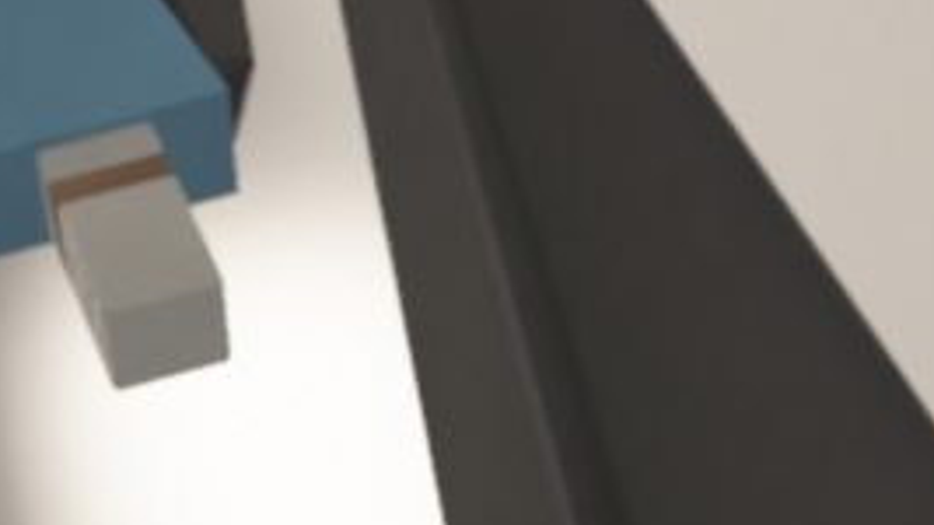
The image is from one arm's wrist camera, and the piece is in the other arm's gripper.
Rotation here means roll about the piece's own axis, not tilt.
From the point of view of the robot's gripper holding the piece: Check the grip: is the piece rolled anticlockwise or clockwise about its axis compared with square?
Clockwise
